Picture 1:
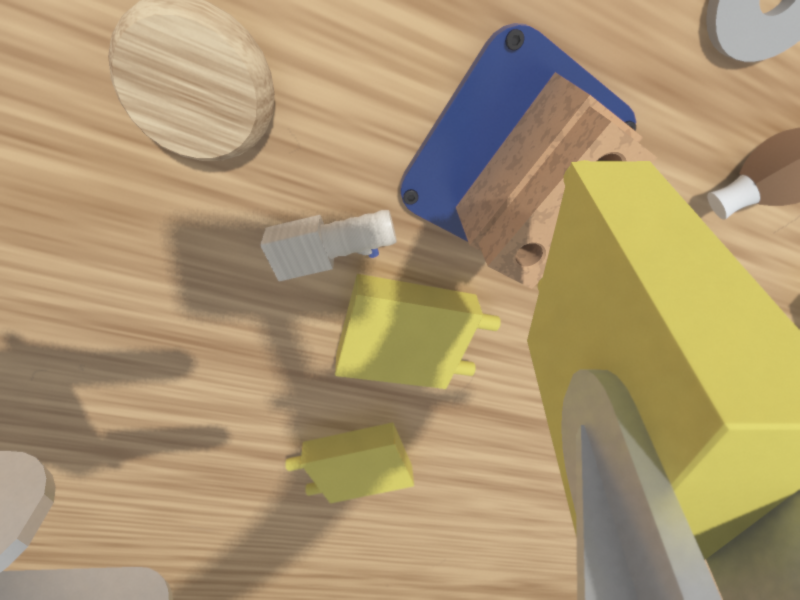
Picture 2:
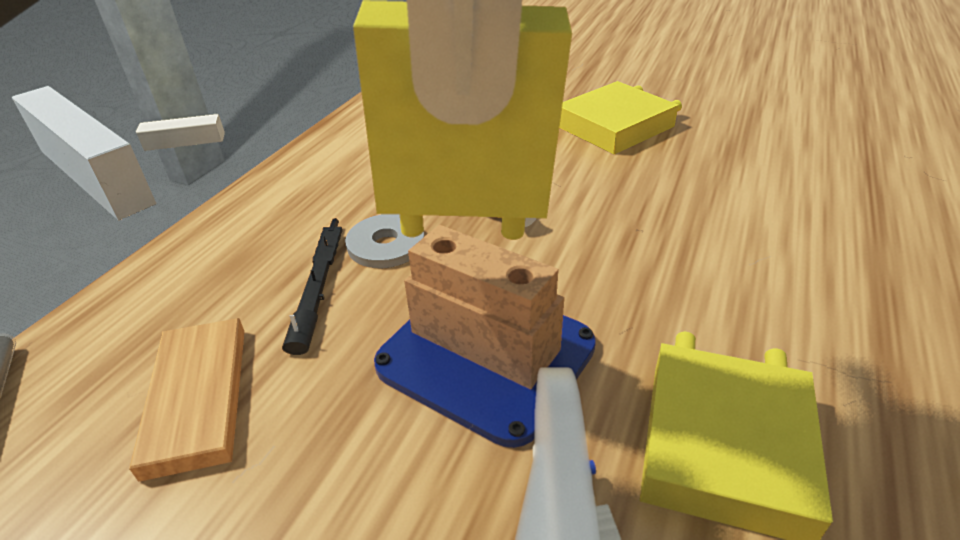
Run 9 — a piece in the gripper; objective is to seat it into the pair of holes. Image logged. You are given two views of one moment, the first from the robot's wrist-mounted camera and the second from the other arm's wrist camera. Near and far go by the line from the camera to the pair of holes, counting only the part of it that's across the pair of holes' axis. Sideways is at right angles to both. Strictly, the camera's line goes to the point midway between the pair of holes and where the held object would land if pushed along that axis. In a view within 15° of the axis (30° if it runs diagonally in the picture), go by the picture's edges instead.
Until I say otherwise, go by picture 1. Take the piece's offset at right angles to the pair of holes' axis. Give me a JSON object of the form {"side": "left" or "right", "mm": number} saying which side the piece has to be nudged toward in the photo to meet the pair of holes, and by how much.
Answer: {"side": "right", "mm": 3.1}

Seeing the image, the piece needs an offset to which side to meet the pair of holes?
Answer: The right

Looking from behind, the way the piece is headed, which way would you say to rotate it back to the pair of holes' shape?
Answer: Clockwise.

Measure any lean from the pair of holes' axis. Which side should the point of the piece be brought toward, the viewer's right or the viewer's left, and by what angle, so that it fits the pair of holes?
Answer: The viewer's left, 7°

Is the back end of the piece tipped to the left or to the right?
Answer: left

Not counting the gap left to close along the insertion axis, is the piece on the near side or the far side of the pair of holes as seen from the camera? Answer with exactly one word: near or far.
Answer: near

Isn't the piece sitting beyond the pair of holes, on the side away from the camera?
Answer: No
